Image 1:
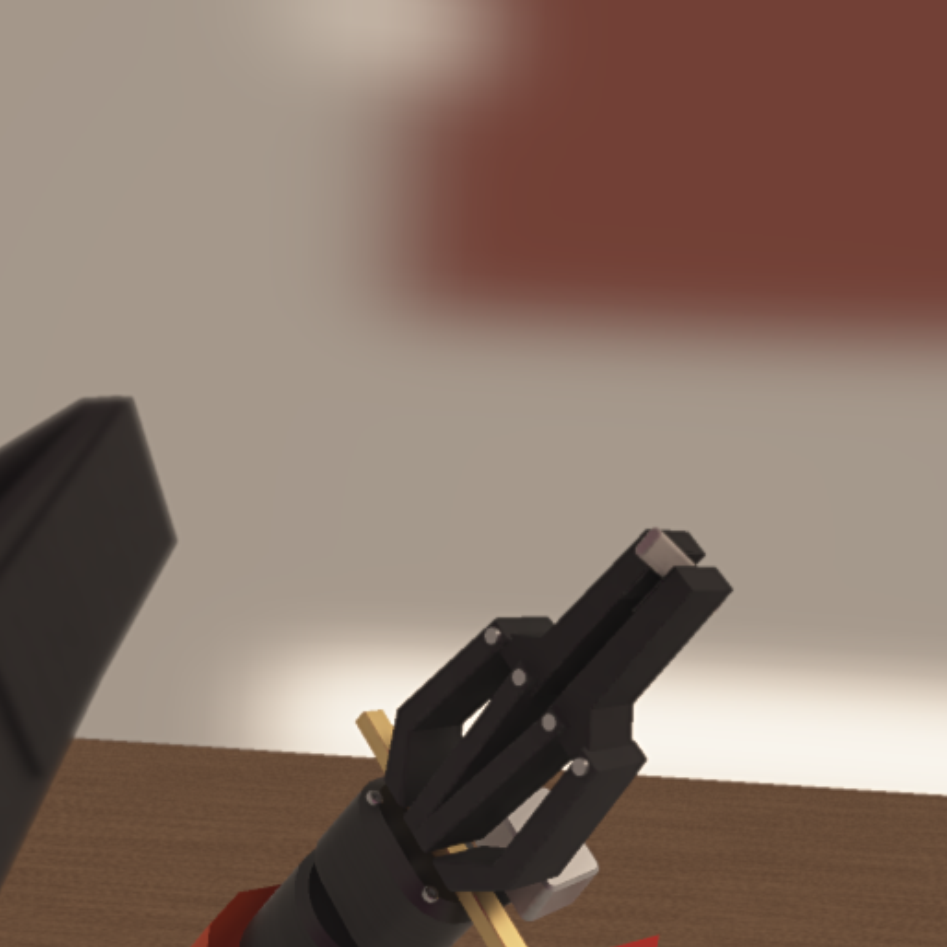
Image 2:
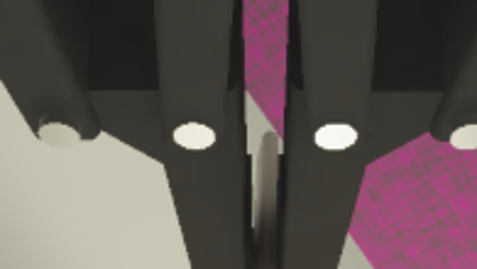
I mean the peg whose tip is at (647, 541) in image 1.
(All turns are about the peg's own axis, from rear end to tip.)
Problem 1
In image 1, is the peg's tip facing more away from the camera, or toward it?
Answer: toward

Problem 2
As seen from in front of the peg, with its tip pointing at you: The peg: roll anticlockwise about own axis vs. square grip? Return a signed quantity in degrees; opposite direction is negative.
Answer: 12.2

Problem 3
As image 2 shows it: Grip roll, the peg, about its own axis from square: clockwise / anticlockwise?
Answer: clockwise

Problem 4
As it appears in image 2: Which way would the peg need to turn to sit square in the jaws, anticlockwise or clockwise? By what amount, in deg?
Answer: anticlockwise, 12.2°
